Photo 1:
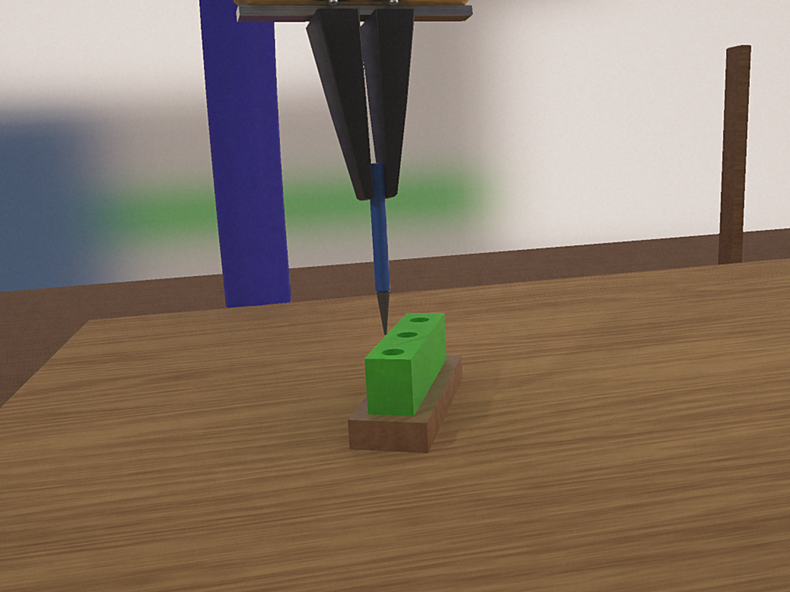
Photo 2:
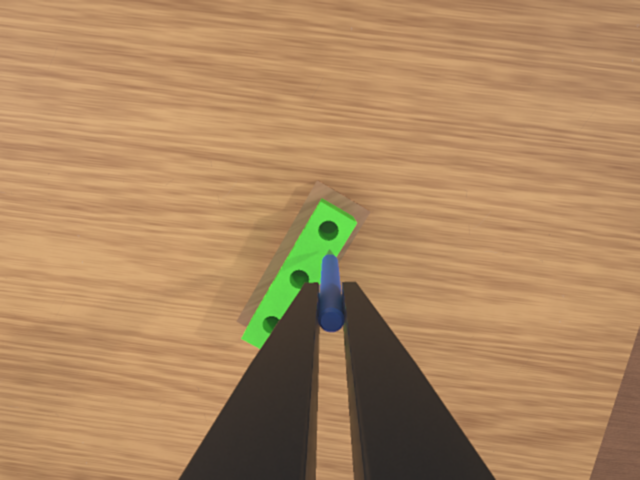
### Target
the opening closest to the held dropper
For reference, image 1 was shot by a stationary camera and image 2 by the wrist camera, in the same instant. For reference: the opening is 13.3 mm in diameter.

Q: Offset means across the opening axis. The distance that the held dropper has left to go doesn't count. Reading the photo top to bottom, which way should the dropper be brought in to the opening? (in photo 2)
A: Toward the top
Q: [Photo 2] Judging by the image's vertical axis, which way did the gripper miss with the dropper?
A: Down
